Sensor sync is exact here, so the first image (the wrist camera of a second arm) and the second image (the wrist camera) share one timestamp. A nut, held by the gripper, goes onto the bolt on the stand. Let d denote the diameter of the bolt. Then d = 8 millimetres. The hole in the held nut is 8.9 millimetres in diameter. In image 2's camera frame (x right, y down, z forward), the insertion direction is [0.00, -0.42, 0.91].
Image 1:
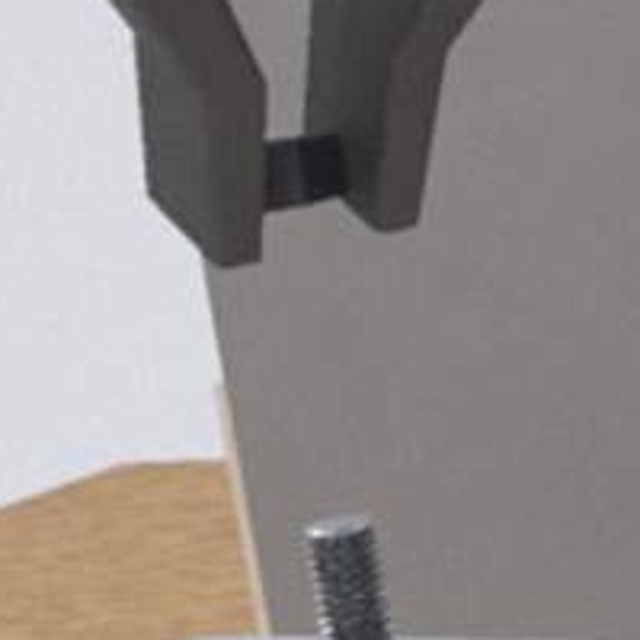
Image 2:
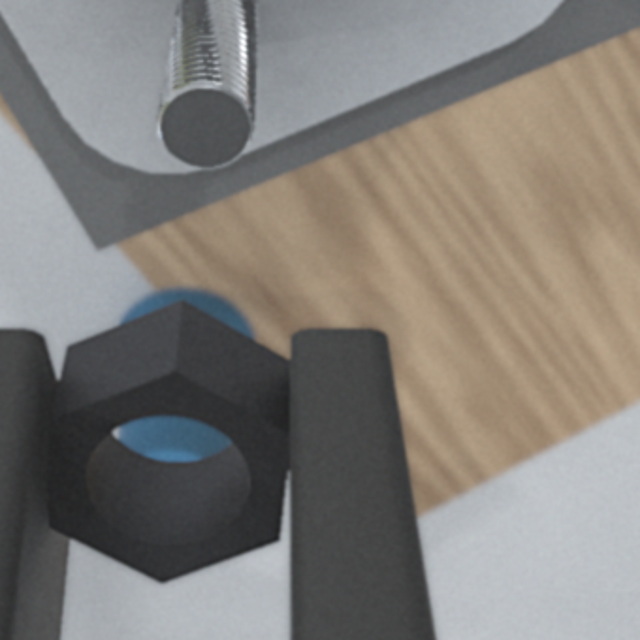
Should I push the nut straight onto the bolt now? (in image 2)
Yes. It's lined up and straight, so slide it straight on.
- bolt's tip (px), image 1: [337, 523]
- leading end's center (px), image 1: [281, 206]
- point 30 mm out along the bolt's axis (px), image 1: [288, 249]
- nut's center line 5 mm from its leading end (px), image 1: [272, 159]
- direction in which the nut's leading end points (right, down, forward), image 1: [0.17, 0.97, 0.18]
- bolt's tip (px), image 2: [205, 128]
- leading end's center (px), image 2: [176, 401]
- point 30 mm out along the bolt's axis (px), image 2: [181, 354]
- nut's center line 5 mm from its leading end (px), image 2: [170, 459]
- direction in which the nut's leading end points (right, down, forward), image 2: [0.00, -0.42, 0.91]
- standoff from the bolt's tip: 34.5 mm
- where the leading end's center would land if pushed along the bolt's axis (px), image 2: [205, 128]
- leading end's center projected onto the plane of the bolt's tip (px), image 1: [338, 523]
